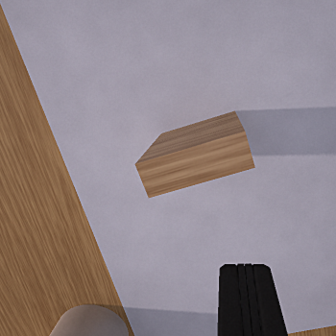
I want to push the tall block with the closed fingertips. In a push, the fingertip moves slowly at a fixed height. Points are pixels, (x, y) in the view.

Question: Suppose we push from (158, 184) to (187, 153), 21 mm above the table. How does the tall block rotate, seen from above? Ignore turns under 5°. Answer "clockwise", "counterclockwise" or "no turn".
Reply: clockwise
